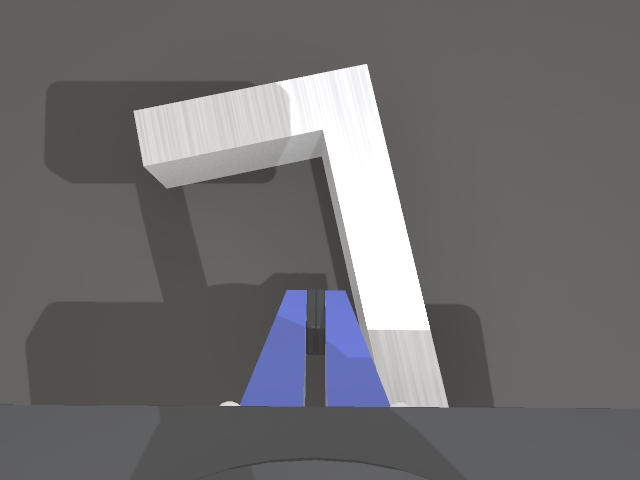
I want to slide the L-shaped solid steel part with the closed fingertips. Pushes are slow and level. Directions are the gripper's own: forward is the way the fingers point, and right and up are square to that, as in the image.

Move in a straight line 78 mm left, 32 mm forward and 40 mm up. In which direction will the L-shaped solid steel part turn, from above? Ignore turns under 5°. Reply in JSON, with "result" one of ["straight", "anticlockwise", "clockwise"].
{"result": "straight"}

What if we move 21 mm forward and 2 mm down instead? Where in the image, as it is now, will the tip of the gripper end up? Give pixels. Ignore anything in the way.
(316, 267)

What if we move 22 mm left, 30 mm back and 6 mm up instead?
(227, 354)
